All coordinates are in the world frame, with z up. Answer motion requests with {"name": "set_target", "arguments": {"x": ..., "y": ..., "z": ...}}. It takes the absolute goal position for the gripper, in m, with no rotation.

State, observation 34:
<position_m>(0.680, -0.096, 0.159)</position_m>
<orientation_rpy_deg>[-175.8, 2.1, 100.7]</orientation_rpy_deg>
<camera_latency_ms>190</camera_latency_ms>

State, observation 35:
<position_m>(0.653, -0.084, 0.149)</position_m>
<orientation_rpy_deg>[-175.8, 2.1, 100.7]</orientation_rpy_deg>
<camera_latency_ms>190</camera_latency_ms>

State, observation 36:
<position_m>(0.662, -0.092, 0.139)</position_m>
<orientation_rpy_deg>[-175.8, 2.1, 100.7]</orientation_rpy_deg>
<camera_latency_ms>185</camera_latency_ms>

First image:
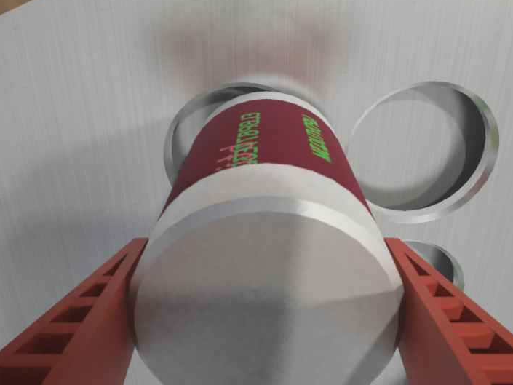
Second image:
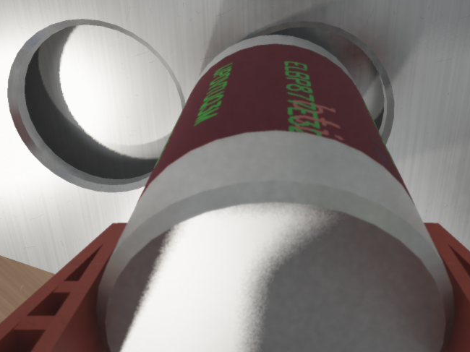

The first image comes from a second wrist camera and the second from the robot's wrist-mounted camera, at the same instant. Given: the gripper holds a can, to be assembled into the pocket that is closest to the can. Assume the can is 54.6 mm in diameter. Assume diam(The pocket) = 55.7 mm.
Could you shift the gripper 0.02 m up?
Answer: {"name": "set_target", "arguments": {"x": 0.662, "y": -0.092, "z": 0.159}}

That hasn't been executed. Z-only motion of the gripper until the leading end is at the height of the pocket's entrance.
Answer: {"name": "set_target", "arguments": {"x": 0.662, "y": -0.092, "z": 0.135}}

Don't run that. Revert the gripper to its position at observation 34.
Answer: {"name": "set_target", "arguments": {"x": 0.680, "y": -0.096, "z": 0.159}}
